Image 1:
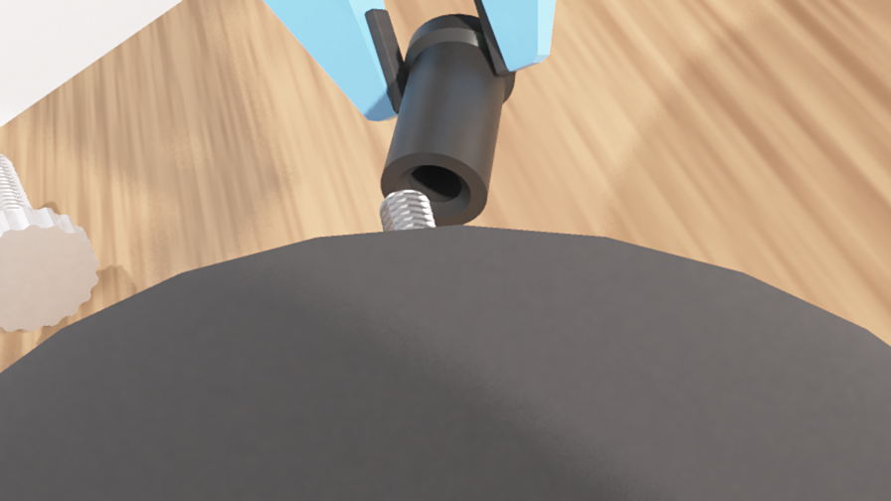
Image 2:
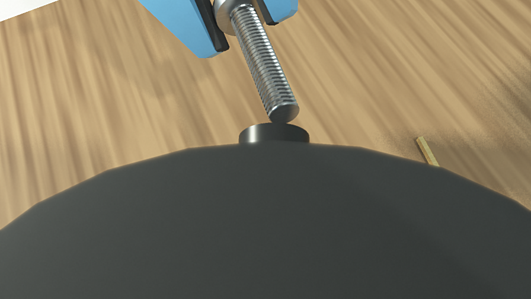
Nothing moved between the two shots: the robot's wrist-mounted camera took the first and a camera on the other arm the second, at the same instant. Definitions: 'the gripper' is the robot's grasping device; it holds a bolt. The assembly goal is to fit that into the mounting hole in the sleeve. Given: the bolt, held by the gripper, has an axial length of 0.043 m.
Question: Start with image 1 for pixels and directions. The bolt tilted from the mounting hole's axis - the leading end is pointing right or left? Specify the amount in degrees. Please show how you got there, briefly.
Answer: Leading end at (403, 206)
10 mm back along its center line: (416, 256)
If it were straight, that would be at (391, 256)
The difference has a component of 23.7 px right
At about 6.9 px/mm, that's 23.7 / 6.9 = 3.4 mm
Its back end leans asin(3.4 / 10) = 20° that way, so its leading end points left
=> 20 degrees left

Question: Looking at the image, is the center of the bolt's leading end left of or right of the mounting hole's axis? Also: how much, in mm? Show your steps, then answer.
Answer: Leading end at (403, 206), mounting hole at (433, 191)
Gap along the axis ≈ 4.8 mm
Pushed straight in, it lands at (409, 183)
Its miss has a component of 25.4 px left
Scale that way ≈ 6.41 px/mm
Offset = 25.4 / 6.41 = 4.0 mm
=> 4.0 mm left
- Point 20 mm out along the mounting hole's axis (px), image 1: (411, 293)
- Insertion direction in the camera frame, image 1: [0.15, -0.76, 0.63]
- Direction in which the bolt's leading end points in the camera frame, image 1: [-0.21, -0.76, 0.62]
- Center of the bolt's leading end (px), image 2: (284, 114)
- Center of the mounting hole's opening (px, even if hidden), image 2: (274, 138)
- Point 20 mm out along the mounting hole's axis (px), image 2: (273, 67)
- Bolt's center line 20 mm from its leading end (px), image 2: (260, 57)
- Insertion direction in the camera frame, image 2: [0.00, 0.91, -0.40]
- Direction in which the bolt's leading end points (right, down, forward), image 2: [0.29, 0.78, -0.55]
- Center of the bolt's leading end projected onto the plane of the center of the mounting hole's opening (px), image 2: (285, 132)

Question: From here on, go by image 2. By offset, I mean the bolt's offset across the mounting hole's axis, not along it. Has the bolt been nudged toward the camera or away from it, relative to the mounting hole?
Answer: Toward it
